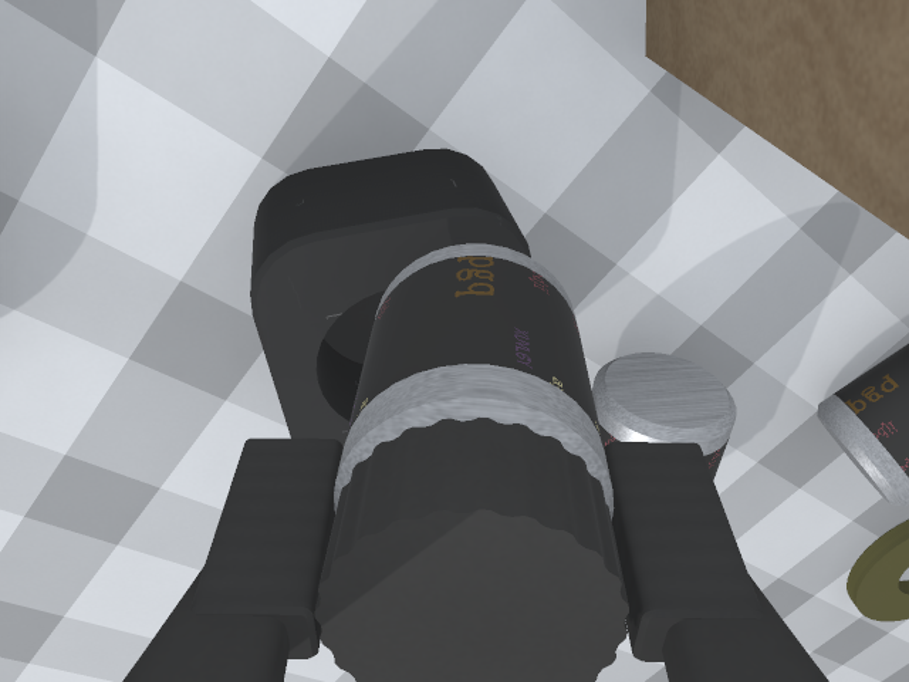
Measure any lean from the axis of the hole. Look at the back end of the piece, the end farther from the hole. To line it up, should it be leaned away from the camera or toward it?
Away
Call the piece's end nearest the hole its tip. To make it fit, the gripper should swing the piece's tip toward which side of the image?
Left
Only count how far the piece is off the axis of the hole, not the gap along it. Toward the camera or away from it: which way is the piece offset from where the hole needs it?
Toward
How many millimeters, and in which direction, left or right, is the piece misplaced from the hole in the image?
11 mm, right
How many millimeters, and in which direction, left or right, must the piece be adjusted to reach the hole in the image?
11 mm, left
